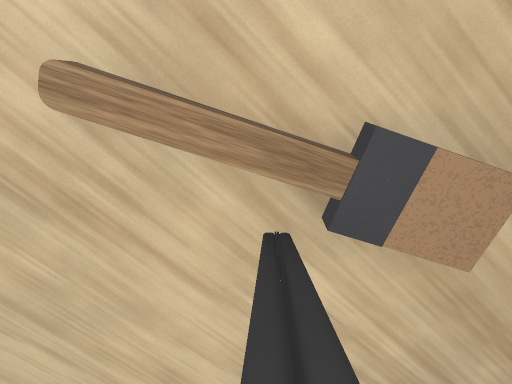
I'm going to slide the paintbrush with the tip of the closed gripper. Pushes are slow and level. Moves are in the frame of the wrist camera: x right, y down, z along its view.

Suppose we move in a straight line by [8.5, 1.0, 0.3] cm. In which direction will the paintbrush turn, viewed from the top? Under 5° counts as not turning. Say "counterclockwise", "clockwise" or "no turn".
no turn
